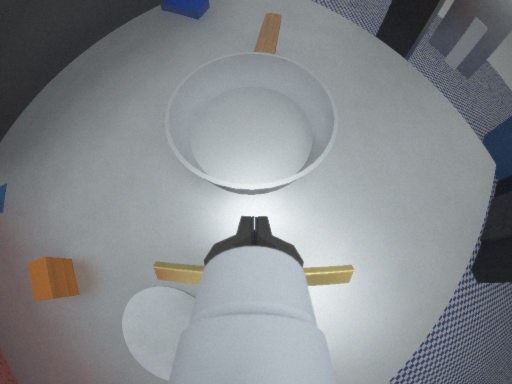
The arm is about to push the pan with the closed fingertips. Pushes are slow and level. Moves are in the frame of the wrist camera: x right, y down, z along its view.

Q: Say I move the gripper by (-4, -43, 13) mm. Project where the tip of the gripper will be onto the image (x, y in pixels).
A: (249, 173)

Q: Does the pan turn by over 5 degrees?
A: No
